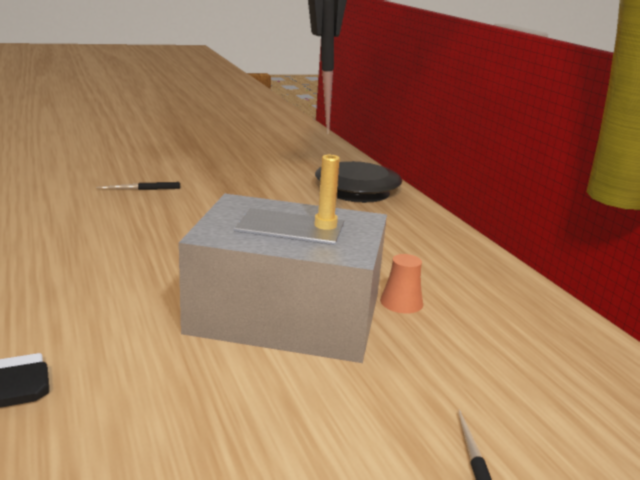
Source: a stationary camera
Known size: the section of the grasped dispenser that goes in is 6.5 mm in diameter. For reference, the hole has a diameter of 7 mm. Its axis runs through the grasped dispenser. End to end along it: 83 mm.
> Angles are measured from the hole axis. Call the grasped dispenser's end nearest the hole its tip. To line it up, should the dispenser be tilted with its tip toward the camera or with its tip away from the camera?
Tilt it 6° with its tip toward the camera.
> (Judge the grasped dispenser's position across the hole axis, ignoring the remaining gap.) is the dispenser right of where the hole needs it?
no
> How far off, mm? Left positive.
3.0 mm
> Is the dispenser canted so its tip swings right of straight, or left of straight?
Right
